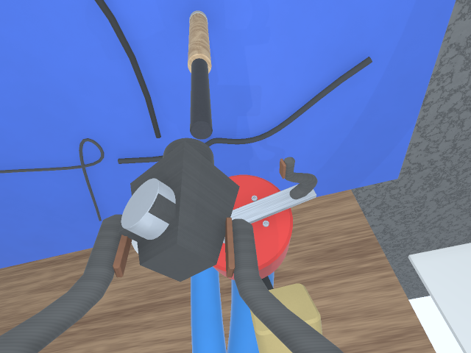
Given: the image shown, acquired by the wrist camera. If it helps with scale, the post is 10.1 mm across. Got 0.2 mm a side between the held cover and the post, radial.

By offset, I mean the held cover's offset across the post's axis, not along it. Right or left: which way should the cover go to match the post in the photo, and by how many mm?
Right, 5 mm
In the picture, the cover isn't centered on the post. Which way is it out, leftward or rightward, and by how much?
Leftward, 5 mm
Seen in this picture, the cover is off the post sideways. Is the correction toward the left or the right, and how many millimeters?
Toward the right, 5 mm
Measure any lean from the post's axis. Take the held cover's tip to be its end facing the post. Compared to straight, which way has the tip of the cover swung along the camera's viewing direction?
Away from the camera
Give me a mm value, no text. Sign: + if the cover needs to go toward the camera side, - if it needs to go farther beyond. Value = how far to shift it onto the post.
-2
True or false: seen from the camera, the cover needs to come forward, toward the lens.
False
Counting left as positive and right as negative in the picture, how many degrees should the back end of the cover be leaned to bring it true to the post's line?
-2.5°
